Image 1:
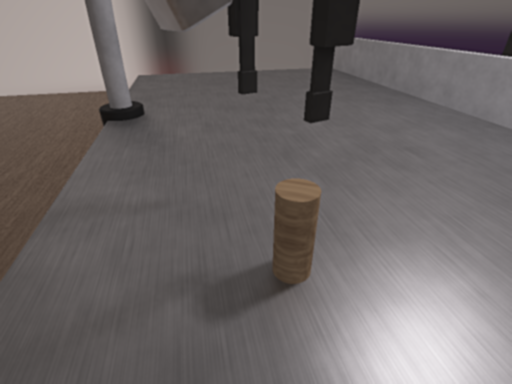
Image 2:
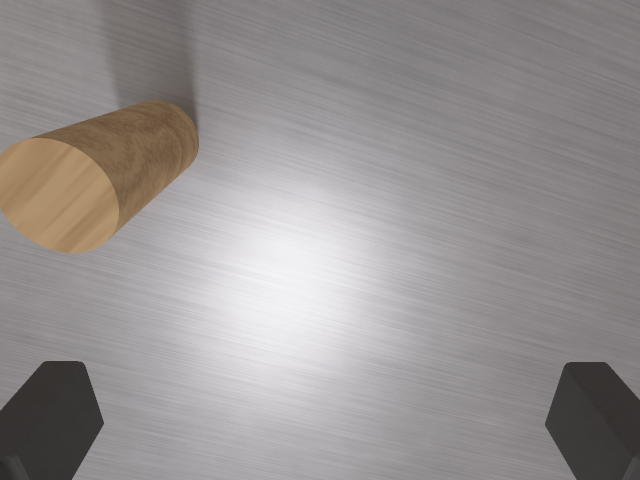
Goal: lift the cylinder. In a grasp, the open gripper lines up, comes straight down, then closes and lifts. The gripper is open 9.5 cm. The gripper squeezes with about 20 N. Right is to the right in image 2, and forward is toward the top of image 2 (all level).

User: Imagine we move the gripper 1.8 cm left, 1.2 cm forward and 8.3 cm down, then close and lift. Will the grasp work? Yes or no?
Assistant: No

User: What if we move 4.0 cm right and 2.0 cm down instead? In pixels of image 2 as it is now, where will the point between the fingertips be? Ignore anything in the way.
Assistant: (483, 334)

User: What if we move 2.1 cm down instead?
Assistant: (323, 330)

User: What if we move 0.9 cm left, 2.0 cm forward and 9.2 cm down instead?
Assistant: (299, 174)
